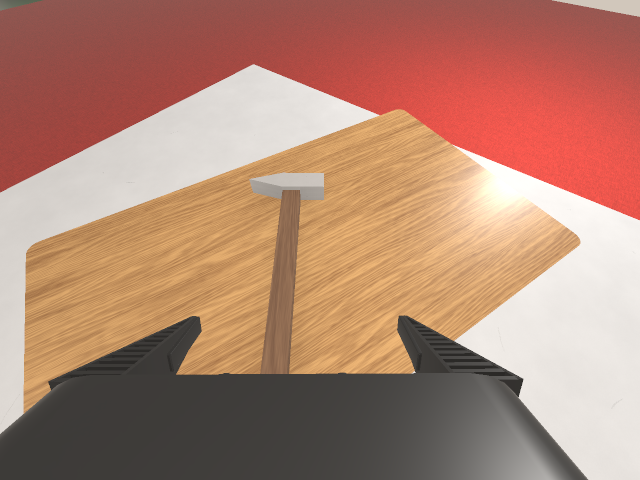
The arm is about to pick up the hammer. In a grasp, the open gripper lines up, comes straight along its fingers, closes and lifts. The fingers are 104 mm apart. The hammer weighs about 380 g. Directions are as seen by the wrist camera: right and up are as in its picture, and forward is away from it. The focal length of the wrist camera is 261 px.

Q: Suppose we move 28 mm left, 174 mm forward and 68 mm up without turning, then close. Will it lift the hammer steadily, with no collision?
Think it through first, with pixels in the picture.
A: Open fingertips: (243, 220) and (331, 220)
Their height above the table: 7 mm
Way in: clear.
The fingers overlap it by 22 mm from their tips.
Width at the pads: 22 mm
Once gripped, the pads press on it head-on.
Weight: about 380 g
Center of mass: (293, 196)
The pads can hold that.
Answer: Yes
